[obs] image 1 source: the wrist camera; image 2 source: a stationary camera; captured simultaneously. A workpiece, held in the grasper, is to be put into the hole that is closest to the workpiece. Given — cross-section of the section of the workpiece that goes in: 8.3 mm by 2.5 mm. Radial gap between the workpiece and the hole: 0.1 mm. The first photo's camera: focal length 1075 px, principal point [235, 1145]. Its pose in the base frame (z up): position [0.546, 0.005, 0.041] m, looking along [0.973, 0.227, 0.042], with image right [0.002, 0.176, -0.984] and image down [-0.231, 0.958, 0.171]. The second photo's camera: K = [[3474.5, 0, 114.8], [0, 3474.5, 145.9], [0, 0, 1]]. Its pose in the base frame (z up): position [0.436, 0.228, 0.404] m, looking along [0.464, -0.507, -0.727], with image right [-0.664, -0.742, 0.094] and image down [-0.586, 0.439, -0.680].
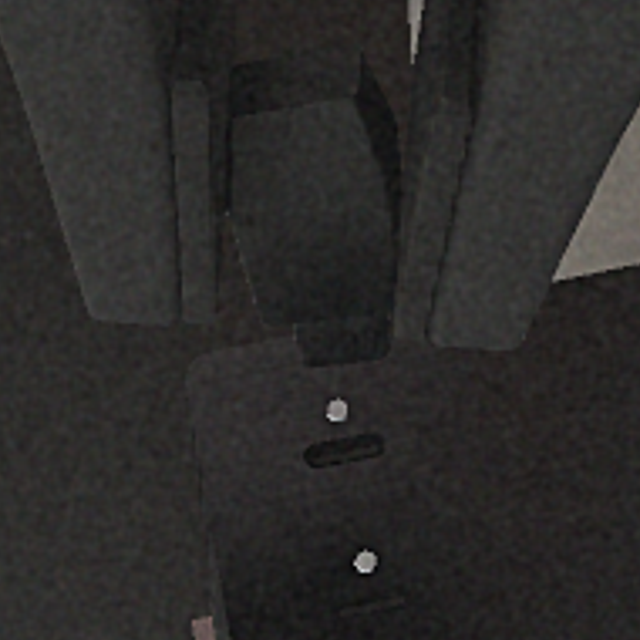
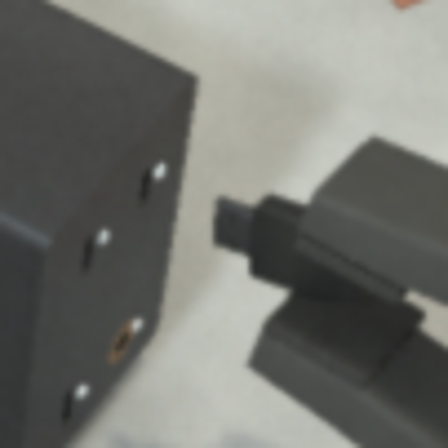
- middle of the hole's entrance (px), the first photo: [344, 450]
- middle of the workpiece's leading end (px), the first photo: [346, 352]
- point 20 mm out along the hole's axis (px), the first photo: [356, 283]
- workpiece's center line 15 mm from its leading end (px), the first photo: [318, 208]
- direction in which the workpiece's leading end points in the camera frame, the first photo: [0.24, 0.03, 0.97]
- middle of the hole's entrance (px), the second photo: [144, 188]
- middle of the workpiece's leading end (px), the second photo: [216, 220]
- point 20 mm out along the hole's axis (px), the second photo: [260, 247]
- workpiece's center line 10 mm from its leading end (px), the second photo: [275, 240]
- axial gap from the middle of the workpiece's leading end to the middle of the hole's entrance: 12.1 mm
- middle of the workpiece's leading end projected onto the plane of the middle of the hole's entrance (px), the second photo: [147, 184]
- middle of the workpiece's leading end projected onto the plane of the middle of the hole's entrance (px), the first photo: [340, 446]

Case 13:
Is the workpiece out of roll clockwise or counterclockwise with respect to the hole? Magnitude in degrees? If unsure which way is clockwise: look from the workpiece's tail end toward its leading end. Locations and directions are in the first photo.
clockwise, 14°

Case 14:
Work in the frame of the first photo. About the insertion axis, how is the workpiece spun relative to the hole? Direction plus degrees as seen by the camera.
CW 14°

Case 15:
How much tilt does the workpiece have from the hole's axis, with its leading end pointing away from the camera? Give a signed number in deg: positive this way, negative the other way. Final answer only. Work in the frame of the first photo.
2

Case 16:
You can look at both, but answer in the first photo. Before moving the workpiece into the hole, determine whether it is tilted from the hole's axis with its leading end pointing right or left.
right
